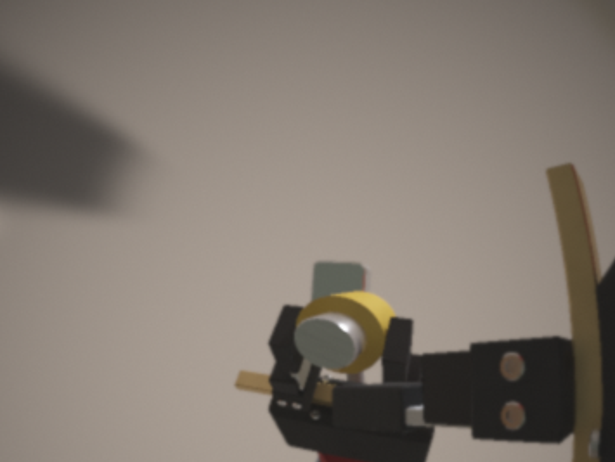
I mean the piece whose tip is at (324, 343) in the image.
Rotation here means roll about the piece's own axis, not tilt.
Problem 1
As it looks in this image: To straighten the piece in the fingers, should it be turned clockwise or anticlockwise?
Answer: anticlockwise
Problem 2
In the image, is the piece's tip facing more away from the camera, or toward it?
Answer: toward
